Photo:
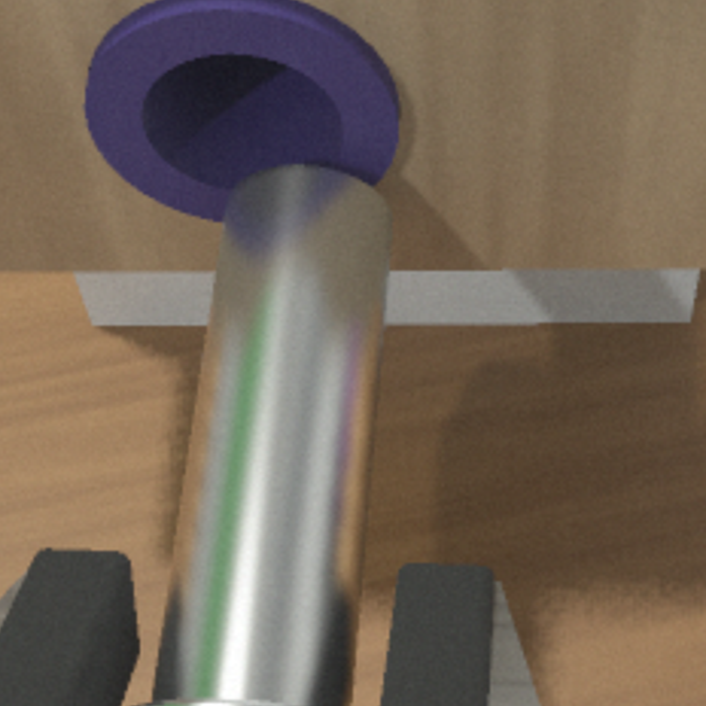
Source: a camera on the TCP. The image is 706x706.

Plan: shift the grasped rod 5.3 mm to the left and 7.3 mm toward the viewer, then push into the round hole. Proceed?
Not yet. Tilt the grasped rod's tail end 2.1 degrees to the right and 3.3 degrees toward the viewer, pivoting on its tip. Then make that move, and push it straight in.
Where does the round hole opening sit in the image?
(243, 126)
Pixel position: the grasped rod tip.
(309, 217)
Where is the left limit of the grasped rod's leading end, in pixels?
(225, 206)
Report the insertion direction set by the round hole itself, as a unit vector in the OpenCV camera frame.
[0.00, -0.84, 0.54]
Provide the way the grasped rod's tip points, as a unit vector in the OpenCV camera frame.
[0.04, -0.87, 0.49]
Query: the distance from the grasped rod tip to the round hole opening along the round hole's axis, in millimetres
1.5 mm
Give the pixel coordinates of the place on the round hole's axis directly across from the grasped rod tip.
(241, 143)
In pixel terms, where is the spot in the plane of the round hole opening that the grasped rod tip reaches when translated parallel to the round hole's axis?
(310, 202)
